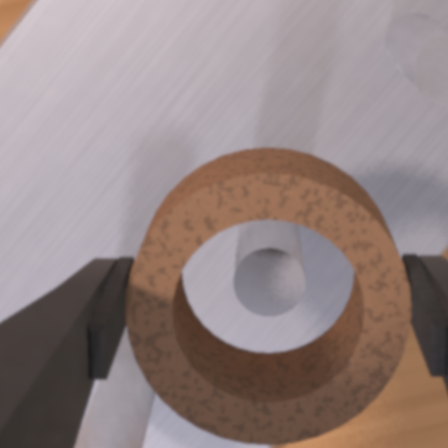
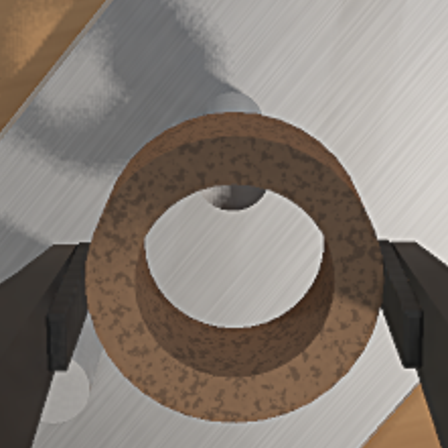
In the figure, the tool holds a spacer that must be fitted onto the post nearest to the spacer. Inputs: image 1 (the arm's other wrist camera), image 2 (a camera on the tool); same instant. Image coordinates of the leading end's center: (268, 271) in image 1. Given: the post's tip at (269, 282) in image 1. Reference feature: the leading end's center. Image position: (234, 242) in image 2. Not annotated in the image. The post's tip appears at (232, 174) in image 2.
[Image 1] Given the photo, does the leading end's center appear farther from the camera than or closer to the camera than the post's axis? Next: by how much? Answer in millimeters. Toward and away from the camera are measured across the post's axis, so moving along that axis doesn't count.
5.5 mm closer

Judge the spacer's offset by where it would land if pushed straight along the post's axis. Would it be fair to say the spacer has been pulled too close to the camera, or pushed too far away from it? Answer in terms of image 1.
pulled

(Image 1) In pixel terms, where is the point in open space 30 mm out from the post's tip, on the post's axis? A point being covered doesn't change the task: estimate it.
(270, 383)

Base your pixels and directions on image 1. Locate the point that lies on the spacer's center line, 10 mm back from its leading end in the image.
(268, 301)

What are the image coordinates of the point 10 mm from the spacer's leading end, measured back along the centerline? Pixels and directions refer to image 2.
(234, 272)

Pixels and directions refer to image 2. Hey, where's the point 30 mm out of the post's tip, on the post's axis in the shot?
(233, 251)

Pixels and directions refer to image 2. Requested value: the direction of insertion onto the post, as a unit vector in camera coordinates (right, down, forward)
[-0.01, -0.15, 0.99]

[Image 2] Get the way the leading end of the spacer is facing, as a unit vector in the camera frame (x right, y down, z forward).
[-0.01, -0.15, 0.99]

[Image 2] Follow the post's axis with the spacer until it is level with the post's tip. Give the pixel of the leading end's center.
(234, 215)

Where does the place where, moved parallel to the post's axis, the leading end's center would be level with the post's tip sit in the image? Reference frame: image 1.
(268, 243)
